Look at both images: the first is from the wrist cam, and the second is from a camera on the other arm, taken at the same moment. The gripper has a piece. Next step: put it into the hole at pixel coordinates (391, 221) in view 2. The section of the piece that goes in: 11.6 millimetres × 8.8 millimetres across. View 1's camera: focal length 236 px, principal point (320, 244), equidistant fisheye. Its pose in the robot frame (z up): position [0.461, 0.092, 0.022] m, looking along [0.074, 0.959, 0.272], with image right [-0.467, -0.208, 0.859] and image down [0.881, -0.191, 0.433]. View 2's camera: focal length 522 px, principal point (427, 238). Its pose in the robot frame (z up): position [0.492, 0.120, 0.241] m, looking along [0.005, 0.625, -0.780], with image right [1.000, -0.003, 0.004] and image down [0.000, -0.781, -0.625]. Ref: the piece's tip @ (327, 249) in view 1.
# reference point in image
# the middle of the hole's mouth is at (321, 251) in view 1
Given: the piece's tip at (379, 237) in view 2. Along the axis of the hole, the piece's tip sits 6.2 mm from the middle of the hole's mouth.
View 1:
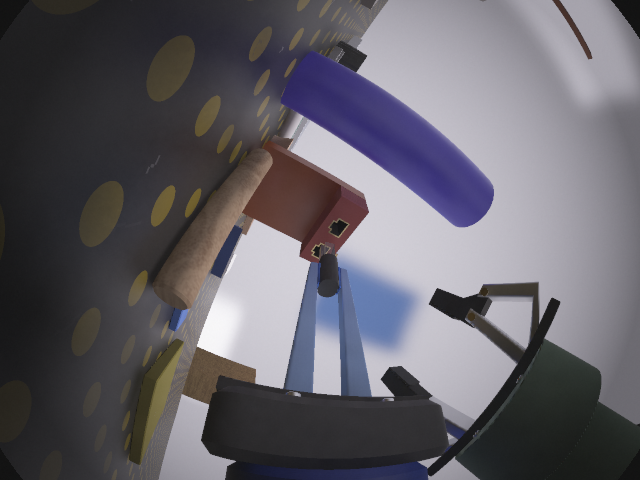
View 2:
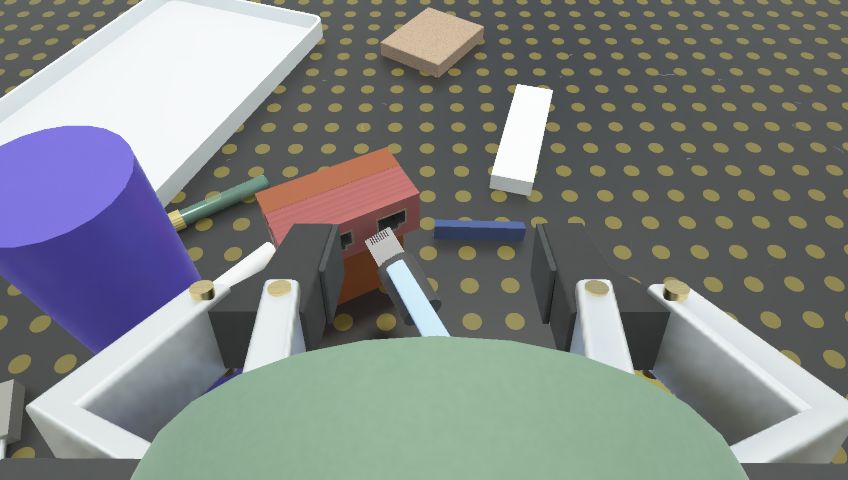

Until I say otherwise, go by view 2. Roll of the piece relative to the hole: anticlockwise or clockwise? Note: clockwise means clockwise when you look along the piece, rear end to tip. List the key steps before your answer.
Across its tip, its midline runs from (367, 245) to (391, 230)
Matched to the hole, that would run from (366, 242) to (392, 232)
So it's rolled about 16° anticlockwise
Final answer: Anticlockwise

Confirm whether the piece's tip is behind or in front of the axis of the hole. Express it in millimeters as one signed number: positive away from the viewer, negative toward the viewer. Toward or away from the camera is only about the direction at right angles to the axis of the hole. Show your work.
View 2: tip at (379, 237), hole at (391, 221)
View 1: tip at (327, 249), hole at (321, 251)
Let g be the gap along the axis, d the offset away from view 2's camera, and s the offset to the right in view 2
s ≈ -8.0 mm
In view 2 it looks 2.9 mm out along the axis: 0.8 g + 0.6 d + 0.01 s = 2.9
In view 1 it looks 4.7 mm across the axis (right is positive): -0.98 d - 0.19 s = 4.7
Solving: g = 6.2 mm, d = -3.2 mm
Final answer: -3.2

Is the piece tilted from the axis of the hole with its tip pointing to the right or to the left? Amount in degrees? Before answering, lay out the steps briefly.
Tip at (379, 237)
10 mm back along its center line: (389, 255)
If it were straight, that would be at (390, 255)
The difference has a component of 0.6 px to the left
At about 2.52 px/mm, that's 0.6 / 2.52 = 0.2 mm
Its rear end leans asin(0.2 / 10) = 1° that way, so its tip points to the right
Final answer: 1 deg right

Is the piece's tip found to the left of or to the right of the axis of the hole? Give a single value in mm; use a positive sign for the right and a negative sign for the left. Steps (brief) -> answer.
Tip at (379, 237), hole at (391, 221)
Gap along the axis ≈ 6.2 mm
Pushed straight in, it lands at (373, 227)
Its miss has a component of 19.3 px to the left
Scale that way ≈ 2.4 px/mm
Offset = 19.3 / 2.4 = 8.0 mm
Final answer: -8.0
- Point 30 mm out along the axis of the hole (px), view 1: (319, 279)
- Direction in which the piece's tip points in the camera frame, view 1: [0.02, -0.57, 0.82]
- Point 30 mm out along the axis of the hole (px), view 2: (425, 272)
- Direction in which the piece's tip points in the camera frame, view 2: [-0.45, -0.69, 0.56]
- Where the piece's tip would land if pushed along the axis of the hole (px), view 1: (327, 244)

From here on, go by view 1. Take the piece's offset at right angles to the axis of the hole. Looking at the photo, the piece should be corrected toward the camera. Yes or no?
No

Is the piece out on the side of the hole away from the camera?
No
